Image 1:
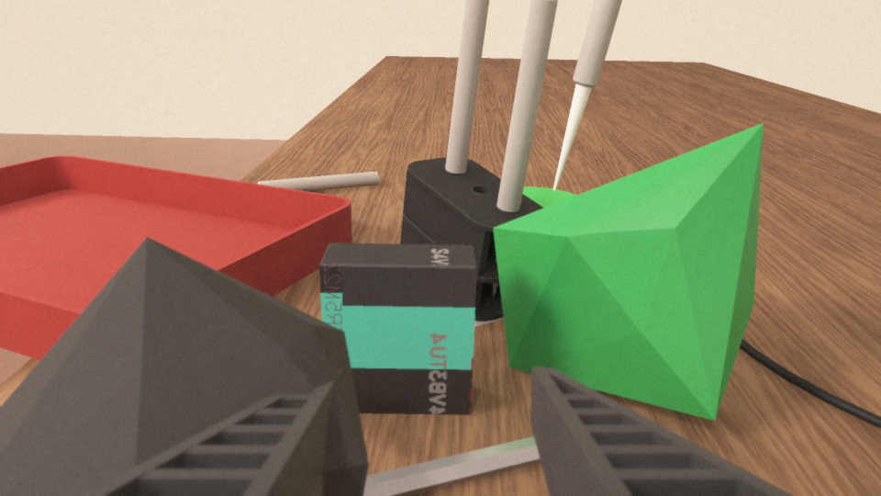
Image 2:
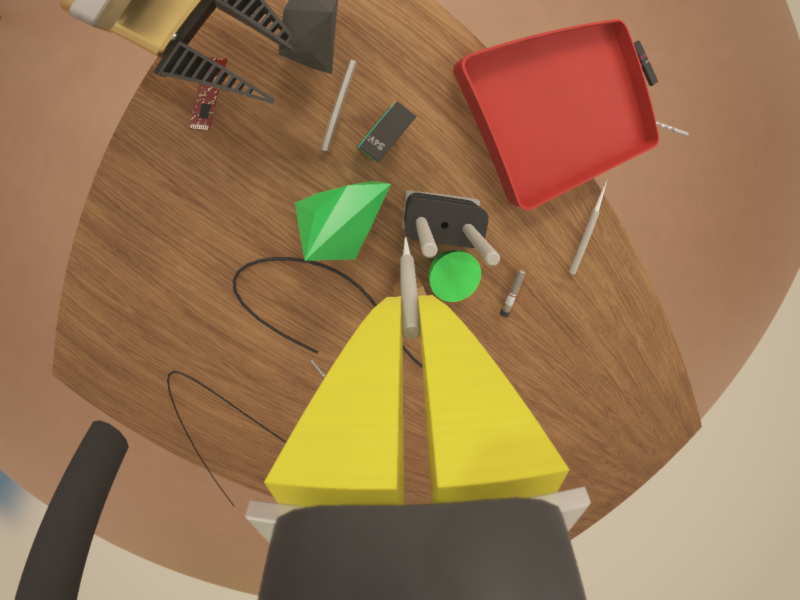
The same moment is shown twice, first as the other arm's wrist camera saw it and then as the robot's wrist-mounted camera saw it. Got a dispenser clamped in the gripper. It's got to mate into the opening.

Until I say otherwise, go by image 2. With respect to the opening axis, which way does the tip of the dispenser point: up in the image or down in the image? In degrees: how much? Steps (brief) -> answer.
Tip at [405, 237]
50 mm back along its center line: [407, 266]
If it were straight, that would be at [407, 257]
The difference has a component of 8.8 px down in the image
At about 1.49 px/mm, that's 8.8 / 1.49 = 5.9 mm
Its tail end leans asin(5.9 / 50) = 7° that way, so its tip points up in the image
So: Up, 7 degrees
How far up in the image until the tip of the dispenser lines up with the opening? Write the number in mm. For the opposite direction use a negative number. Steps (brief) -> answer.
Tip at [405, 237], opening at [444, 225]
Gap along the axis ≈ 11.6 mm
Pushed straight in, it lands at [405, 234]
Its miss has a component of 9.2 px down in the image
Scale that way ≈ 1.21 px/mm
Offset = 9.2 / 1.21 = 7.6 mm
So: 7.6
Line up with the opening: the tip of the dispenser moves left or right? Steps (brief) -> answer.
Tip at [405, 237], opening at [444, 225]
Gap along the axis ≈ 11.6 mm
Pushed straight in, it lands at [405, 234]
Its miss has a component of 39.3 px left
Scale that way ≈ 1.25 px/mm
Offset = 39.3 / 1.25 = 31.4 mm
So: Right
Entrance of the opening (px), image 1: [480, 189]
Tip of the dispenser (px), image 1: [554, 190]
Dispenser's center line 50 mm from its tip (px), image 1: [592, 56]
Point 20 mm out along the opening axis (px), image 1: [487, 143]
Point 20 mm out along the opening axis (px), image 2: [448, 231]
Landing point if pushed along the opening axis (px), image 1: [548, 217]
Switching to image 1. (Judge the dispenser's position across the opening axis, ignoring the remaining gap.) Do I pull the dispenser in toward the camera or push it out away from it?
Push it out away from the camera, 15.4 mm.
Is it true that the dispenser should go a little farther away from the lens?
Yes
